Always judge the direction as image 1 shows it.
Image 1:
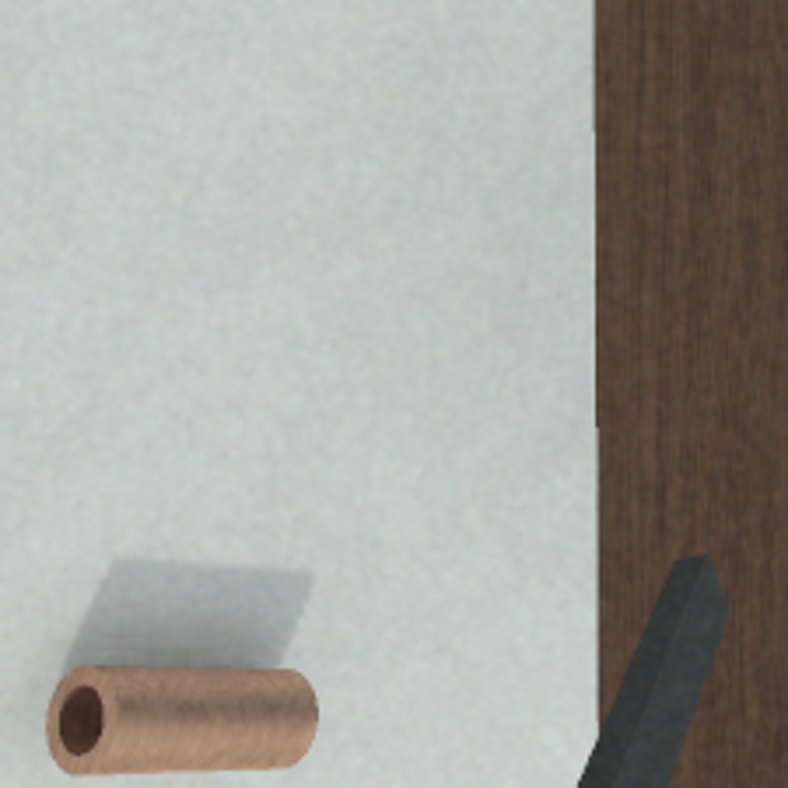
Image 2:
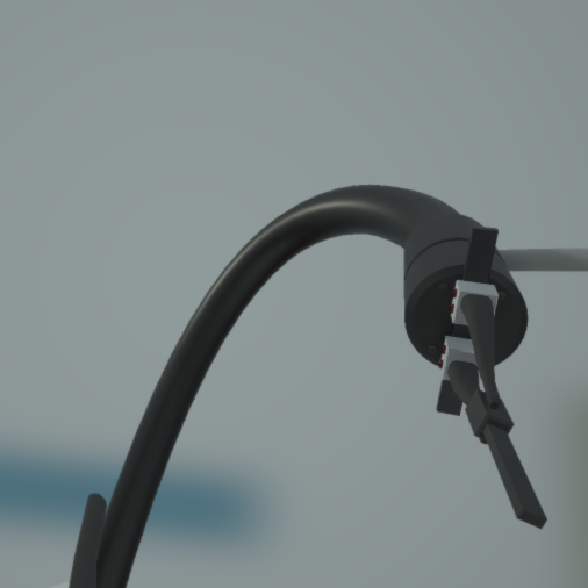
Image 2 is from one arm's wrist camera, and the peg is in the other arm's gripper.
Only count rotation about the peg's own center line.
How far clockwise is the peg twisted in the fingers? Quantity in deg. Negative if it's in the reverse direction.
-16
